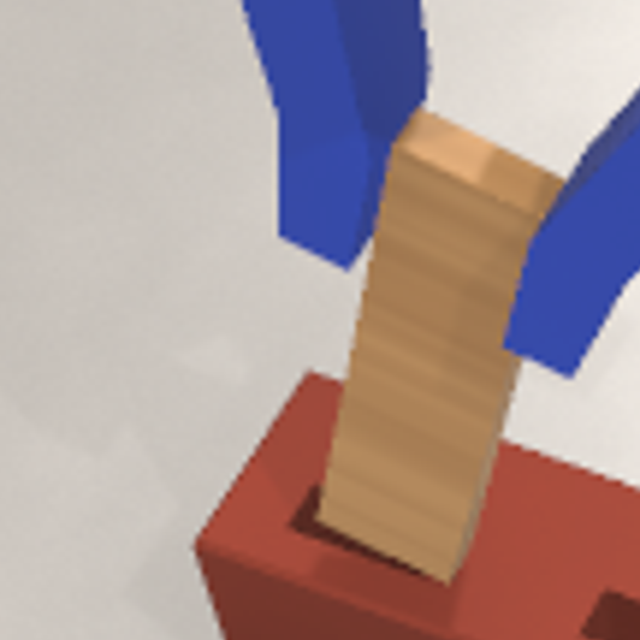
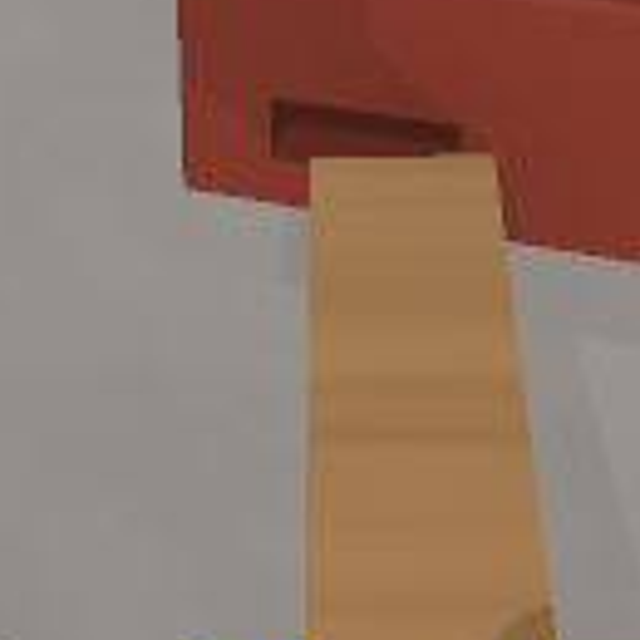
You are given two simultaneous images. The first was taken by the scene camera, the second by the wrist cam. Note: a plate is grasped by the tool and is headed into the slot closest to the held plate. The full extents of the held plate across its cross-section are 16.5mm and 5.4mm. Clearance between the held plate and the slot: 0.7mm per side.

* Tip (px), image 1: (393, 535)
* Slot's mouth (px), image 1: (369, 530)
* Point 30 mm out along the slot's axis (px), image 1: (330, 378)
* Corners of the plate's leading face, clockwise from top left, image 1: (339, 485), (470, 548), (448, 585), (316, 521)
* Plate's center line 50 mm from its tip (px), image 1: (448, 306)
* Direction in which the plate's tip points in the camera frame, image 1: [-0.30, 0.48, 0.83]
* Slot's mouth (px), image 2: (364, 142)
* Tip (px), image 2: (401, 180)
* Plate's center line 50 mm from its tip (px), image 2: (425, 583)
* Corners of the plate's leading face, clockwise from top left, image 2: (309, 156), (494, 154), (493, 204), (310, 206)
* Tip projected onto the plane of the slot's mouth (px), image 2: (409, 160)
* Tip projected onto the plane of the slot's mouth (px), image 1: (397, 550)

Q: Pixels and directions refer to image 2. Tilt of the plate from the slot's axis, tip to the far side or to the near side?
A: Far side

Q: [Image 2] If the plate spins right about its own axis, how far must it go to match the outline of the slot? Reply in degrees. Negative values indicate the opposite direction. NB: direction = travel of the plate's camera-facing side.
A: 1

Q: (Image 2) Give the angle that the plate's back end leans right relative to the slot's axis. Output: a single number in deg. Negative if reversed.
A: 14

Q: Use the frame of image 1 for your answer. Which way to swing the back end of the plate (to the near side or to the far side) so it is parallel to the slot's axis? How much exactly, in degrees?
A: Far side, 8°

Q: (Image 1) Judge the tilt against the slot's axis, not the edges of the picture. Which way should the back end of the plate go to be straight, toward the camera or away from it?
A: Away from the camera, by 8°.
